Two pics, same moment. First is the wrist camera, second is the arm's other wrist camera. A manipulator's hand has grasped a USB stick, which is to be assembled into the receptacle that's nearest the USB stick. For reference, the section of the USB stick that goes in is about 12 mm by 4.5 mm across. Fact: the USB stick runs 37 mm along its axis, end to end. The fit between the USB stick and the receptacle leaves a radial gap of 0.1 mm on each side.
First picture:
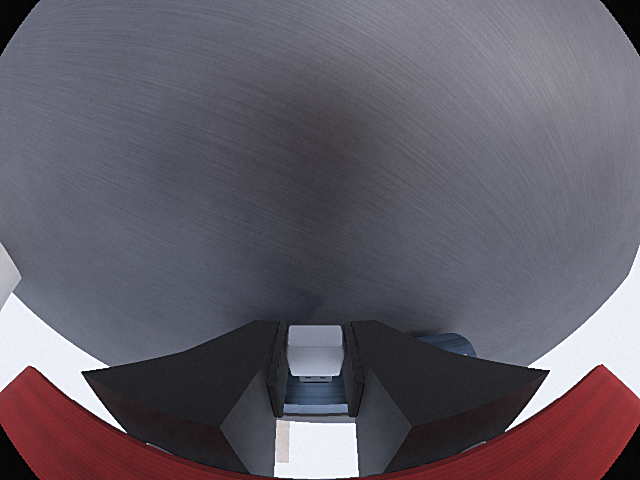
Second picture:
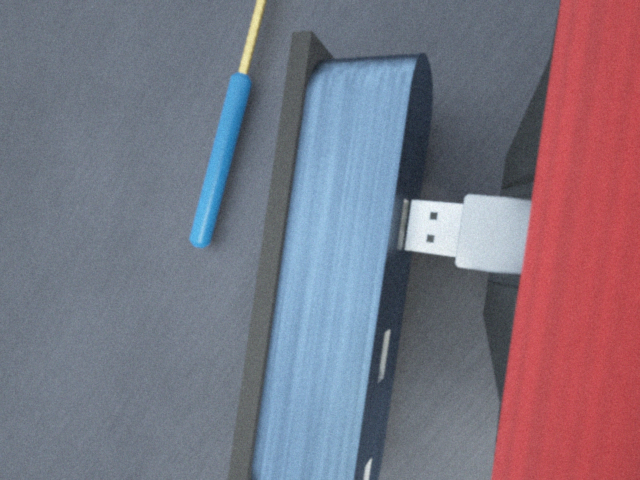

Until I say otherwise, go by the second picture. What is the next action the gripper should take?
It's lined up and straight, so push it straight in.
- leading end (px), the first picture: (315, 376)
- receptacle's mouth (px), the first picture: (315, 377)
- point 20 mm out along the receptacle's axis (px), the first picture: (315, 360)
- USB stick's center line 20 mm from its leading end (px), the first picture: (315, 359)
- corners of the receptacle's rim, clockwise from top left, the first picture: (300, 372), (330, 372), (331, 382), (300, 382)
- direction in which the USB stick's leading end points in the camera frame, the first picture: [-0.01, 0.78, 0.63]
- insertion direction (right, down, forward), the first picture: [-0.01, 0.78, 0.63]
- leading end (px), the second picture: (409, 225)
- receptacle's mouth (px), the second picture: (403, 224)
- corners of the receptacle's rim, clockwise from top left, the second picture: (404, 198), (408, 201), (401, 250), (397, 249)
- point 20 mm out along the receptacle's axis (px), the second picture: (491, 235)
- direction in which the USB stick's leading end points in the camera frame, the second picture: [-0.90, -0.13, 0.42]
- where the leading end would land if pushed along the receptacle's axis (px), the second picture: (403, 224)
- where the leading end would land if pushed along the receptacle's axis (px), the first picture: (315, 377)
